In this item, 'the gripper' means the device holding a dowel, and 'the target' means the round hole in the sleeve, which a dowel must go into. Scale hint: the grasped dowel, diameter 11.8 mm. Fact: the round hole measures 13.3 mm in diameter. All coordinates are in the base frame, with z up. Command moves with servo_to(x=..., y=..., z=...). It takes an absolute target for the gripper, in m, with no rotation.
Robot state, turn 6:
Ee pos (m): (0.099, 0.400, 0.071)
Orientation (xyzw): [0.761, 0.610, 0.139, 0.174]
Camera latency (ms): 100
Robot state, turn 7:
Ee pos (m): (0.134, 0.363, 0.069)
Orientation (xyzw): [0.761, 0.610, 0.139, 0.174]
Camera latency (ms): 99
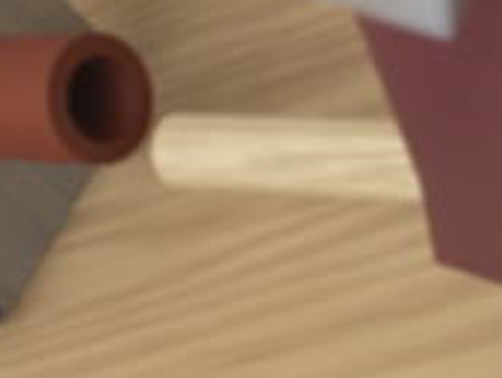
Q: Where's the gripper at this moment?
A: (0.134, 0.363, 0.069)
